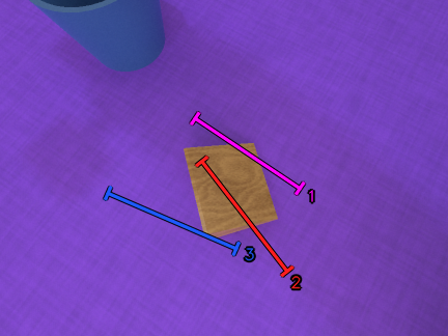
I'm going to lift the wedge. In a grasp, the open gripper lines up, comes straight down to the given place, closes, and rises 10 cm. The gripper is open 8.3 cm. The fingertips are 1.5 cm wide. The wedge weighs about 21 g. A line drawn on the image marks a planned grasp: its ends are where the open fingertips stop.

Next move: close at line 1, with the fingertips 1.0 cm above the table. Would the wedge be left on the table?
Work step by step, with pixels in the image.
Open fingertips: [195, 118] and [299, 188]
Way in: clear.
The fingers overlap it by 0.5 cm from their tips.
They meet a corner or a slope.
That's too steep for friction to hold.
Answer: Yes
